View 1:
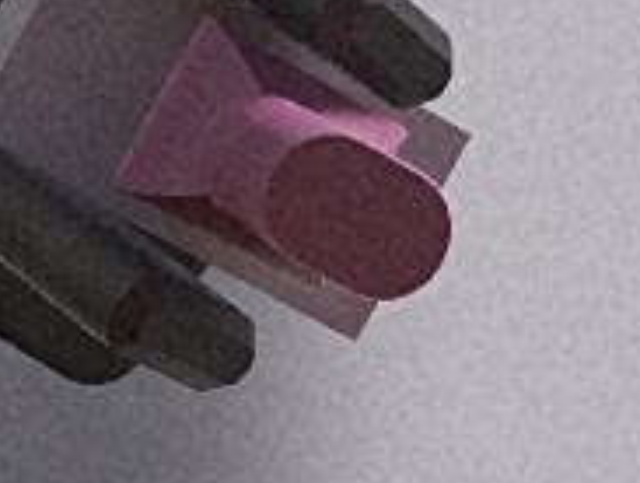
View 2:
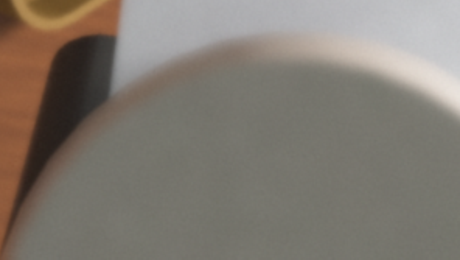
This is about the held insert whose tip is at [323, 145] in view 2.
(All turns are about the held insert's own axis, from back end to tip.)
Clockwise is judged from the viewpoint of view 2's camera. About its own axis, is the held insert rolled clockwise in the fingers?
yes
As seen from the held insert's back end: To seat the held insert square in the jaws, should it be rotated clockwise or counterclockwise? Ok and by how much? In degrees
counterclockwise, 6°
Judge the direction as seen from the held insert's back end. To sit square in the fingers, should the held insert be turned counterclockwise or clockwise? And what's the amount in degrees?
counterclockwise, 6°
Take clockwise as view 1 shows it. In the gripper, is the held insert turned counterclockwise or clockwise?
counterclockwise
